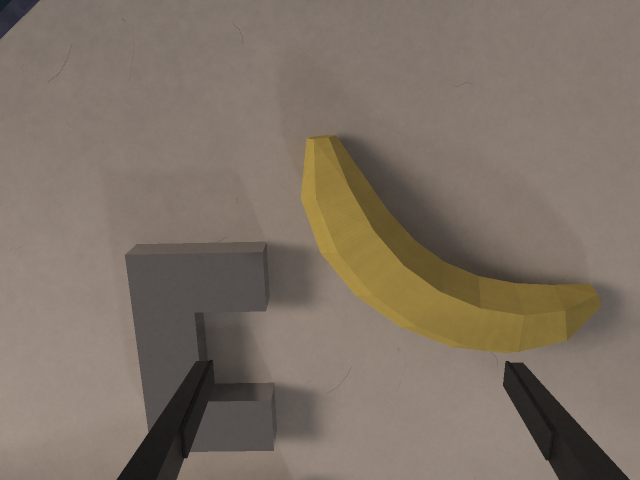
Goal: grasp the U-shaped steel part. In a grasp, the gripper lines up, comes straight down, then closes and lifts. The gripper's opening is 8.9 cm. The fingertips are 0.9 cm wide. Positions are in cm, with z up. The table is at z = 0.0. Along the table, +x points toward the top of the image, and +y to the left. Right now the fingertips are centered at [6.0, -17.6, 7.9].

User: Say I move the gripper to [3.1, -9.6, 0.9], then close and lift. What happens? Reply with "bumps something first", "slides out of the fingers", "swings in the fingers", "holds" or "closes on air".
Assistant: holds

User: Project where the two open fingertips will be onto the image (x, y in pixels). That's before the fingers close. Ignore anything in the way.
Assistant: [70, 350] and [269, 350]

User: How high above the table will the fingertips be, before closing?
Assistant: 0.9 cm
